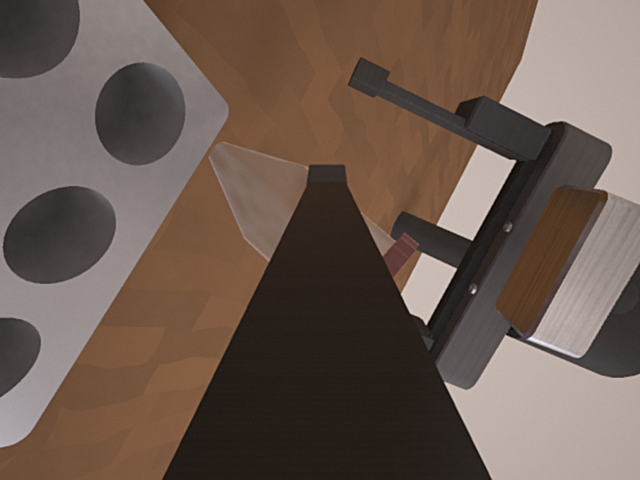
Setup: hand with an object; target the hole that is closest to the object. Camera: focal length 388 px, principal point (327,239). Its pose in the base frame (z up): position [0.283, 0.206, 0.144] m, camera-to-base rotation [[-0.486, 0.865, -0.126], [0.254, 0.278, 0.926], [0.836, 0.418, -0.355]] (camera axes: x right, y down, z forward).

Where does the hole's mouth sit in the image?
(144,116)
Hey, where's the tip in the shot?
(218,151)
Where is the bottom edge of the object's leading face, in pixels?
(211,160)
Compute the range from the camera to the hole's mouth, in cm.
12.9 cm
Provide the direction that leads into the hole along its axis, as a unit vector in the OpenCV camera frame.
[-0.84, -0.42, 0.35]
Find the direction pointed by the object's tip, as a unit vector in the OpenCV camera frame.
[-0.74, -0.65, 0.15]
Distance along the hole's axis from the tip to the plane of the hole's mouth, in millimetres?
17.6 mm
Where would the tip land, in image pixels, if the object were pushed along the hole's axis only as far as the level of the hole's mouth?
(177,132)
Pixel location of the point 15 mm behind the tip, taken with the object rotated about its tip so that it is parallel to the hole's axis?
(256,168)
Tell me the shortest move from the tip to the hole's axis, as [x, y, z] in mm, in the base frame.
[2.7, -13.0, 0.0]
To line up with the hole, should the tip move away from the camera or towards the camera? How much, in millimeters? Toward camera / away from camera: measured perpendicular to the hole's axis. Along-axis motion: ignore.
13.3 mm towards
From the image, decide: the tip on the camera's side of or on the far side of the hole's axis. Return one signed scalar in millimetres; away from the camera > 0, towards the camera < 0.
13.3
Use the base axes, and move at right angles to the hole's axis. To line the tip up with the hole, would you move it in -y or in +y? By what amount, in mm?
13.0 mm -y
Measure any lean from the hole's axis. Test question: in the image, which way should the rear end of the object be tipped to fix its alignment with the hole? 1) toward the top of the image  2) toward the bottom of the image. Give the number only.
1
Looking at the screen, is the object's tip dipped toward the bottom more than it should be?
No
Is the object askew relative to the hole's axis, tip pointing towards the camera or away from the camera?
Towards
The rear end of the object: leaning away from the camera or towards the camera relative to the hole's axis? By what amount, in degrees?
10.5 degrees away
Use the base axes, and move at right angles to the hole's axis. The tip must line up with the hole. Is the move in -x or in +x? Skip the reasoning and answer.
+x
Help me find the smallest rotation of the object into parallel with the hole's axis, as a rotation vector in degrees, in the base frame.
[14, -13, 0]
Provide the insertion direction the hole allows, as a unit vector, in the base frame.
[0.00, 0.00, -1.00]
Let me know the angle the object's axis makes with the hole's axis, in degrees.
18.8
